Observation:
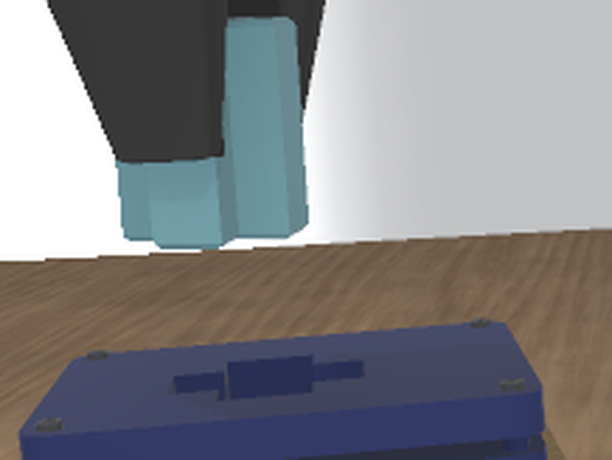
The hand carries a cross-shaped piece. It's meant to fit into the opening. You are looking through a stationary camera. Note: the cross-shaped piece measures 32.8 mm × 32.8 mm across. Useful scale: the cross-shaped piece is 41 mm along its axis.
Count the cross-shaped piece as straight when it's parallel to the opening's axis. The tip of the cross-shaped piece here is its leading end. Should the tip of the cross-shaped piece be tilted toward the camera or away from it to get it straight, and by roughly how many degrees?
Toward the camera, 2°
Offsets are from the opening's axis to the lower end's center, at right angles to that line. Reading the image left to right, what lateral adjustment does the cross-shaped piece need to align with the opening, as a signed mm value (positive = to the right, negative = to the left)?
+6.9 mm
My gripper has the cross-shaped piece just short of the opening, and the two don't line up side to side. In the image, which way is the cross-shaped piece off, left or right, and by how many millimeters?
Left, 6.9 mm
